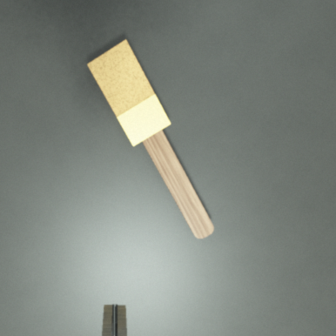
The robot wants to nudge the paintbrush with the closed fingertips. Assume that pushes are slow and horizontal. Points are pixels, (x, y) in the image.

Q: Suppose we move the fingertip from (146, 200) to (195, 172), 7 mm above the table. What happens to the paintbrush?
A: It slides, and turns counterclockwise by about 20° (seen from above).

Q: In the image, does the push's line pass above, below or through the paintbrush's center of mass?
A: Below it
